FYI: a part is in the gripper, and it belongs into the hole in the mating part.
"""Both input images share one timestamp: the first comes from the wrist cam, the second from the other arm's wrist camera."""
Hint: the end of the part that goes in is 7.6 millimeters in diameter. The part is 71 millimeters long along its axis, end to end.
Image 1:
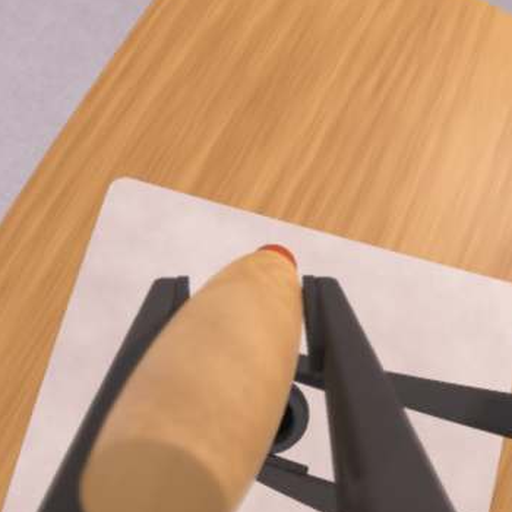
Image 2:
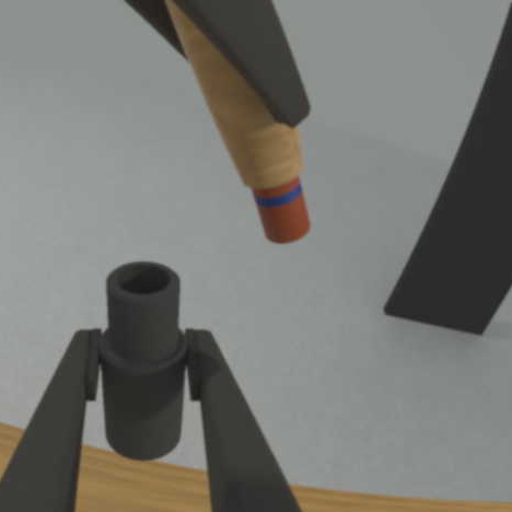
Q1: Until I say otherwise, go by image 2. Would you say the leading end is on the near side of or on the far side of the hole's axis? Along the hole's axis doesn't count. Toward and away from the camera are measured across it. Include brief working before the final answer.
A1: Leading end at (288,231), hole at (143,279)
Gap along the axis ≈ 3.9 mm
Pushed straight in, it lands at (285,252)
Its miss has a component of 38.2 px to the far side
Scale that way ≈ 3.37 px/mm
Offset = 38.2 / 3.37 = 11.3 mm
Final answer: Far side
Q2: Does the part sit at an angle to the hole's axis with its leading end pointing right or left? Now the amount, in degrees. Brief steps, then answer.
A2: Leading end at (288,231)
20 mm back along its center line: (255,114)
If it were straight, that would be at (302,108)
The difference has a component of 47.7 px left
At about 6.89 px/mm, that's 47.7 / 6.89 = 6.9 mm
Its rear end leans asin(6.9 / 20) = 20° that way, so its leading end points right
Final answer: 20° right
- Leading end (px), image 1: (272,267)
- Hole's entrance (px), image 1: (270,420)
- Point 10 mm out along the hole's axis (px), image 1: (271,427)
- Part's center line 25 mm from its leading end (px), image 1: (251,310)
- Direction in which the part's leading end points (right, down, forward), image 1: [0.16, -0.07, 0.99]
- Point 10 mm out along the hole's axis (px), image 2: (143,217)
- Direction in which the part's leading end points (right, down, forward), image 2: [0.35, 0.83, 0.44]
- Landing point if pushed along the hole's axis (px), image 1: (272,270)
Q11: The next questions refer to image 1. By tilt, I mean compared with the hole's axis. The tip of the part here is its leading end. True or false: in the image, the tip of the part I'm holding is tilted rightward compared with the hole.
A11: True
